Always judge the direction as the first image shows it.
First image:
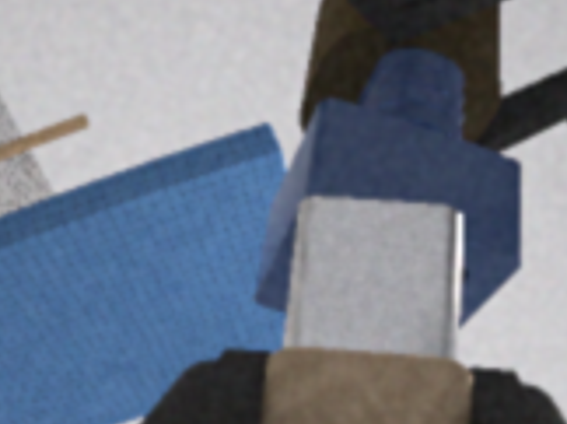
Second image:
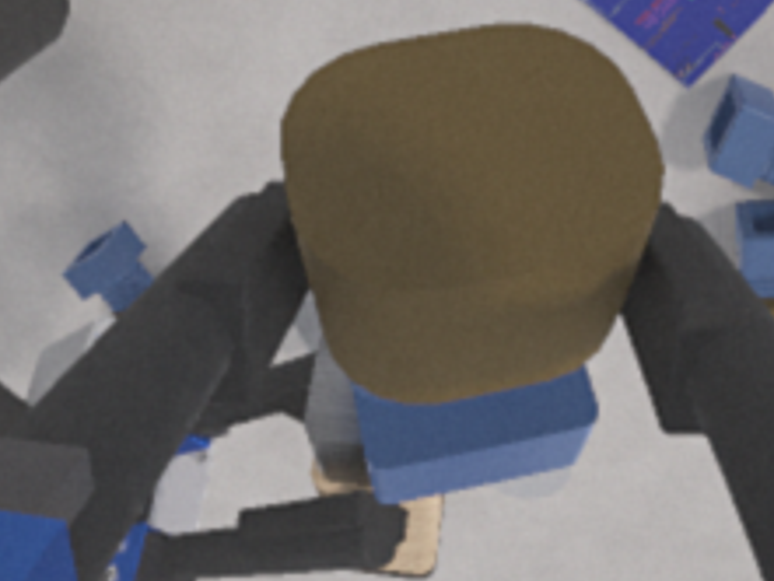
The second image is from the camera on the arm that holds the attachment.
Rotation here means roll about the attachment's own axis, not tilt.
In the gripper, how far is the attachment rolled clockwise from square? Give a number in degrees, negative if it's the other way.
16
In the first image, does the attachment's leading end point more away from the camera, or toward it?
Toward
